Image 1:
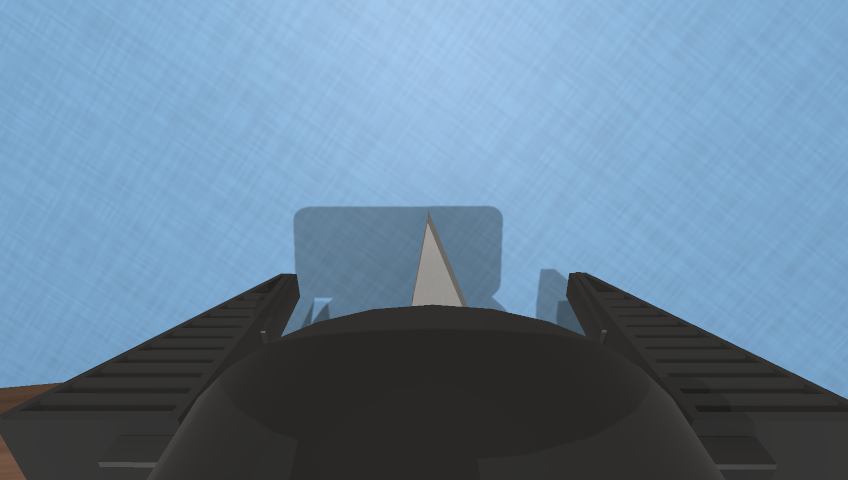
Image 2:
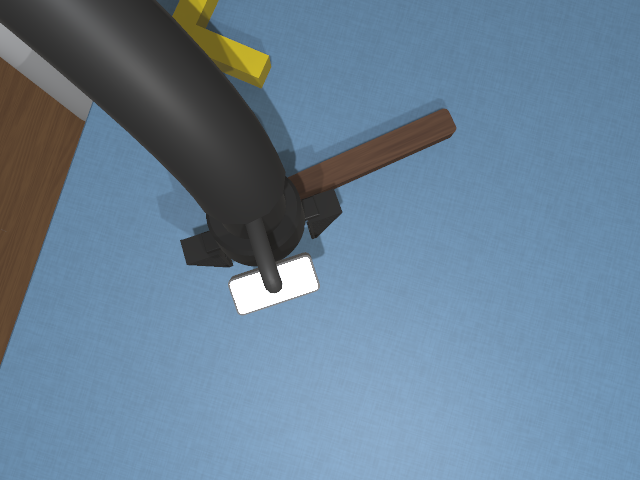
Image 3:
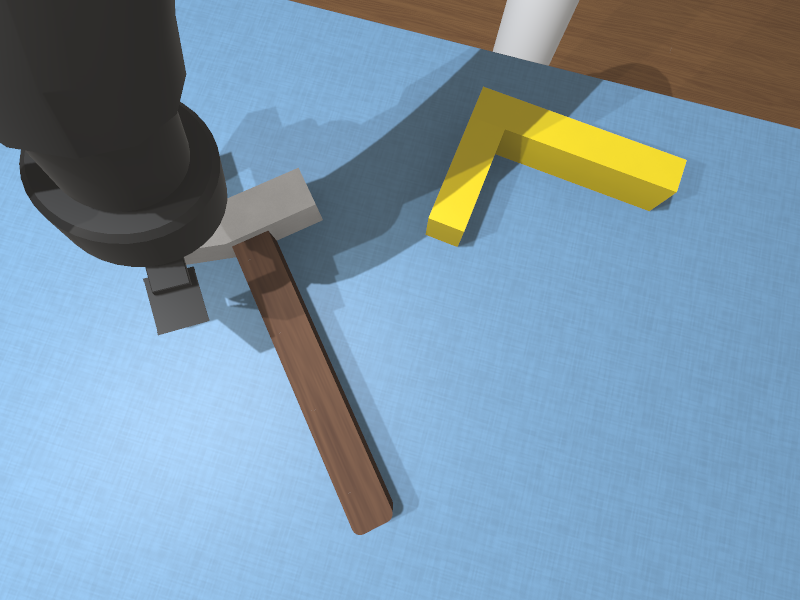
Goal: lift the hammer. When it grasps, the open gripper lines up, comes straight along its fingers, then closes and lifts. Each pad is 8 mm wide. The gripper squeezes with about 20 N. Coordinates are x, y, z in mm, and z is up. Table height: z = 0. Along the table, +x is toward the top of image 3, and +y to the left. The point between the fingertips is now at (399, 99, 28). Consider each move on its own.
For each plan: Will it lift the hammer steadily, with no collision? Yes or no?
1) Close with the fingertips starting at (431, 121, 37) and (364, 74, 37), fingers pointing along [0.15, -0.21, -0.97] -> No
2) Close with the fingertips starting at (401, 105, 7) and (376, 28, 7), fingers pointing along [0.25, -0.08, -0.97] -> No
